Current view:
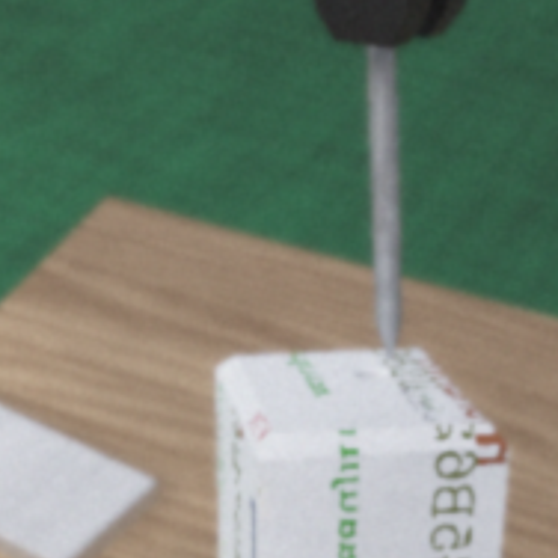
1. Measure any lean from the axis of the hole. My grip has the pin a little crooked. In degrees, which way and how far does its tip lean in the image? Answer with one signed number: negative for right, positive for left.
-4°

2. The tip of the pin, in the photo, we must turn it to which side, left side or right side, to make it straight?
left

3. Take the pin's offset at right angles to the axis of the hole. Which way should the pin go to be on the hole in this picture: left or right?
left

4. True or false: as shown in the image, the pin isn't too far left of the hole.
True

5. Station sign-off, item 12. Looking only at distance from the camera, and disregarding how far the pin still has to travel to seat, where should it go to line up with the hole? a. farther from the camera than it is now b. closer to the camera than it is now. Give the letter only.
a
